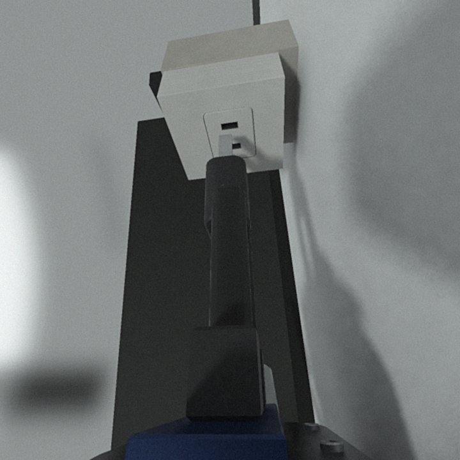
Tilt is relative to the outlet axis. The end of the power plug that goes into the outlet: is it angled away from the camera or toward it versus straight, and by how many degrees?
Toward the camera, 4°

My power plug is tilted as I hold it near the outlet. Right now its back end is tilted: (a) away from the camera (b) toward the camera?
a

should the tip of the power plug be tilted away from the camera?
yes

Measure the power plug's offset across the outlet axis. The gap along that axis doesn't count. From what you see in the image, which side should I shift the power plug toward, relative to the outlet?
The right

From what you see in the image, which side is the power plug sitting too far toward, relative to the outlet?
The left

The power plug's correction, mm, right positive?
2.3 mm
